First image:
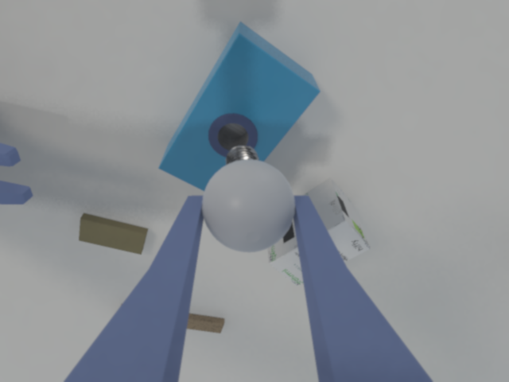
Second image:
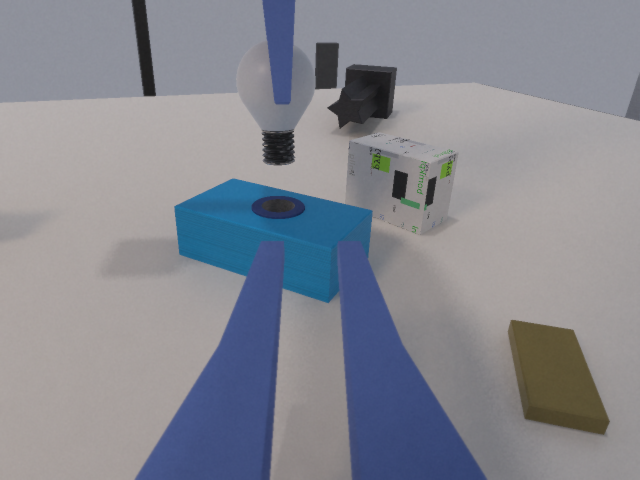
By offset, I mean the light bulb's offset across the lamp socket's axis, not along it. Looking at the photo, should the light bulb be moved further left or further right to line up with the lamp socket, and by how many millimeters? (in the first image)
Further left, 5.5 mm

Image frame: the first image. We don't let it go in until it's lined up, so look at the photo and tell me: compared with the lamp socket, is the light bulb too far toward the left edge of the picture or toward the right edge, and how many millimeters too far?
Toward the right edge, 5.5 mm

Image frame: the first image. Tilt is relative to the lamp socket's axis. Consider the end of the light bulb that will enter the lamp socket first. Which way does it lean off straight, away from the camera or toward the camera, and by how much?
Away from the camera, 2°

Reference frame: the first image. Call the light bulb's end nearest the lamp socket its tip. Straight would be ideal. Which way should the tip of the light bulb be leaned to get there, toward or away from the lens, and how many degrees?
Toward the lens, 2°

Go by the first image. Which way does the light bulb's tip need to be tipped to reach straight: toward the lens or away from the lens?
Toward the lens, by 2°.

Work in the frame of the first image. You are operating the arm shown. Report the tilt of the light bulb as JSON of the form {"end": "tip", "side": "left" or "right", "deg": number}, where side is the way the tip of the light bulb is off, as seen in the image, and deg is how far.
{"end": "tip", "side": "left", "deg": 5}

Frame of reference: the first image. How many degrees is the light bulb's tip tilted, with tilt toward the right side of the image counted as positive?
-5°

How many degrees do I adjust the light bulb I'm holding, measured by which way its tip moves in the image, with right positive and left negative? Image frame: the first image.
5°
